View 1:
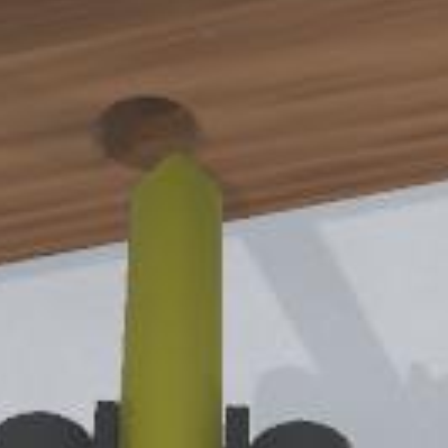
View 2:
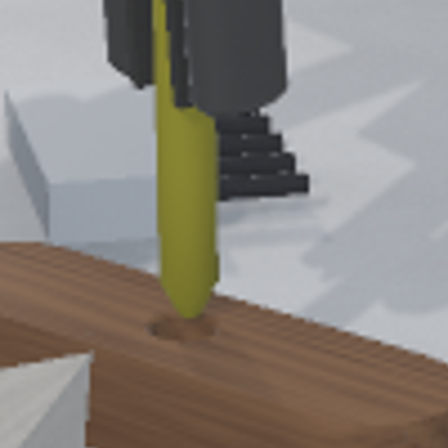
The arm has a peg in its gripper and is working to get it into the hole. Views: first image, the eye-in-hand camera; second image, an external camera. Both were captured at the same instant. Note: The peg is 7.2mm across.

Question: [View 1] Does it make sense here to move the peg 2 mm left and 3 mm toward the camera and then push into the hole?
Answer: Yes. It's already straight, so go ahead.
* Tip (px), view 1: (177, 166)
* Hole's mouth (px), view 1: (148, 138)
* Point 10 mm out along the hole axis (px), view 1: (142, 226)
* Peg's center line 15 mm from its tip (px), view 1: (174, 302)
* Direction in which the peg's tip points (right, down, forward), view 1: [0.00, -0.72, 0.70]
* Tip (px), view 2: (189, 313)
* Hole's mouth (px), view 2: (182, 326)
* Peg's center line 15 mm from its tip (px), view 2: (187, 195)
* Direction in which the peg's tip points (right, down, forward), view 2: [0.03, 0.98, 0.19]
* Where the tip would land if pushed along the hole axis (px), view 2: (189, 314)
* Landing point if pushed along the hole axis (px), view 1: (177, 164)
